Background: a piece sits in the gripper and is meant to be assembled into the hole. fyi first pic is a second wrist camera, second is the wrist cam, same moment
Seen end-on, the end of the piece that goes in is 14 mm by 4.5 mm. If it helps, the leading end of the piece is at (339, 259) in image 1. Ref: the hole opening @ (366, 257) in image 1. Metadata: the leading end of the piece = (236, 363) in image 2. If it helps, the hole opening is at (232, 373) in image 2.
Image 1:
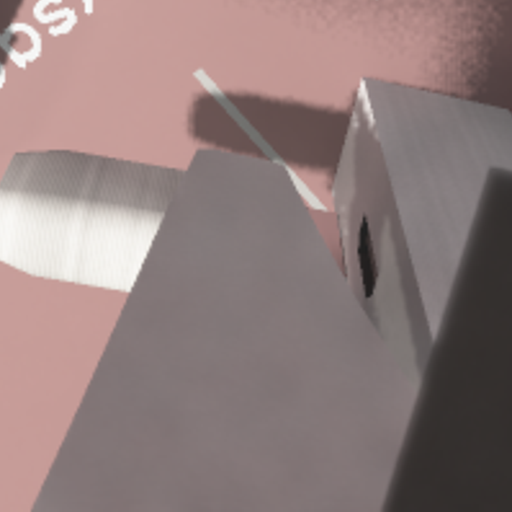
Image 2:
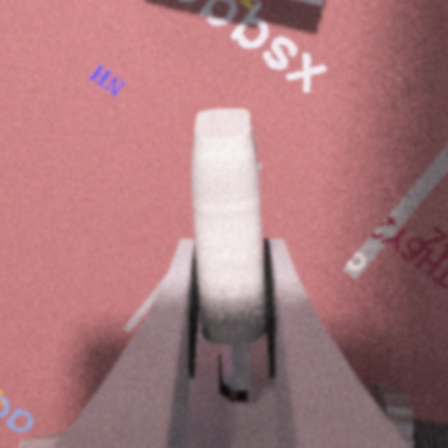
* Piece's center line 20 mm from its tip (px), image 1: (181, 232)
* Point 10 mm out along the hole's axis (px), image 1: (290, 240)
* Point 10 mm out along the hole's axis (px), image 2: (232, 321)
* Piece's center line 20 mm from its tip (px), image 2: (230, 254)
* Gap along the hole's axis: 3.9 mm
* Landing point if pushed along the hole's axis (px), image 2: (236, 383)
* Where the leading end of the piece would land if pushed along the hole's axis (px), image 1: (369, 266)
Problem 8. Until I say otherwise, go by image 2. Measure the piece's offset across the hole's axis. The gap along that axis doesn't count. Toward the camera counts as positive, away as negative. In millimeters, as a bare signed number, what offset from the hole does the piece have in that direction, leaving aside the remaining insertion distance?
2.7
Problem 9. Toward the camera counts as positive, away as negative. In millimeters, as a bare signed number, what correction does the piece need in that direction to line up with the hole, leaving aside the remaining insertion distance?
-2.7
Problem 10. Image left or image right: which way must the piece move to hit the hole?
Image left
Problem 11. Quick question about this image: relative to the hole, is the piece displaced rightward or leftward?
It's displaced rightward.
